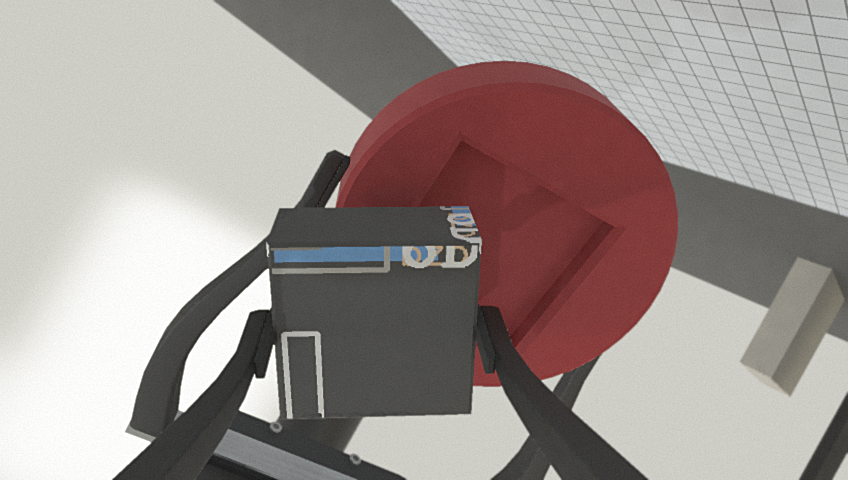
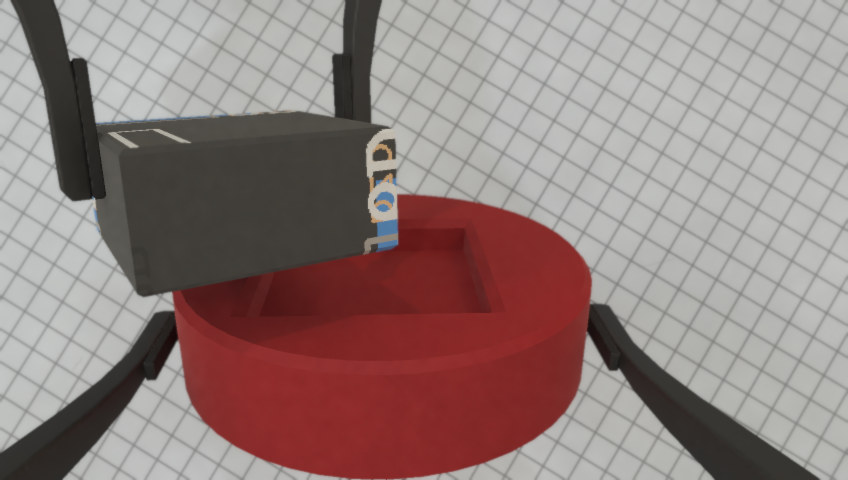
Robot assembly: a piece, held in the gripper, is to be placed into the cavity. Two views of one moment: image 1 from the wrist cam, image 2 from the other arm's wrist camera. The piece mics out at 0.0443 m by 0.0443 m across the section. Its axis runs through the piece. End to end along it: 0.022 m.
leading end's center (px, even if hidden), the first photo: [375, 289]
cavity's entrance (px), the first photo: [489, 259]
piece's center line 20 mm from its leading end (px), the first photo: [375, 331]
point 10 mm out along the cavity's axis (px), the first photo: [494, 279]
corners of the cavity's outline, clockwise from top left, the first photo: [462, 143], [616, 230], [512, 356], [367, 287]
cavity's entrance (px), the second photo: [371, 259]
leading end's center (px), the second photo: [239, 241]
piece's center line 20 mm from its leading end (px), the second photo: [229, 136]
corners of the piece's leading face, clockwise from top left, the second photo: [102, 233], [299, 205], [391, 249], [143, 297]
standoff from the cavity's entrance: 11 mm
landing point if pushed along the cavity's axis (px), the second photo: [244, 294]
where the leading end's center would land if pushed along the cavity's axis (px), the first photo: [376, 266]

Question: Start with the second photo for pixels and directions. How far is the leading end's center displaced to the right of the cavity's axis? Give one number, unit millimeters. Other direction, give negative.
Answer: -27

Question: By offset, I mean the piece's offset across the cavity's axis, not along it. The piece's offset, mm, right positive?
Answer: -27 mm

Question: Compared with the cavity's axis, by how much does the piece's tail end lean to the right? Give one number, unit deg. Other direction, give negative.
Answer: -0.2

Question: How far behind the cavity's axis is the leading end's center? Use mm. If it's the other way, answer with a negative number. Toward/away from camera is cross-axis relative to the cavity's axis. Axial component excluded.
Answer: -13

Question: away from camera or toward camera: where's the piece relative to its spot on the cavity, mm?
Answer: toward camera, 13 mm

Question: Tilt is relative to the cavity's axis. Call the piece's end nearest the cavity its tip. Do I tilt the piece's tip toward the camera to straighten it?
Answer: No.

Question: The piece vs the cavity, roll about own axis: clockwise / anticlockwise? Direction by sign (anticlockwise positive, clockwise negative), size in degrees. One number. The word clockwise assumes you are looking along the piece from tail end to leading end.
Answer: 29.6
